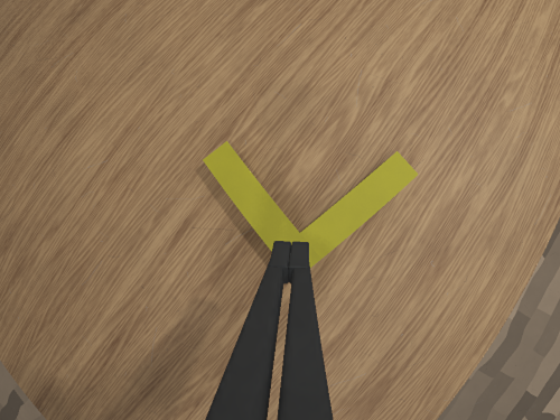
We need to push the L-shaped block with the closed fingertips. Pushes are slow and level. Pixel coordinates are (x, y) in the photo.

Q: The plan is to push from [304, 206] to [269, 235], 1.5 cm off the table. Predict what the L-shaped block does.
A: It slides along with almost no turn.
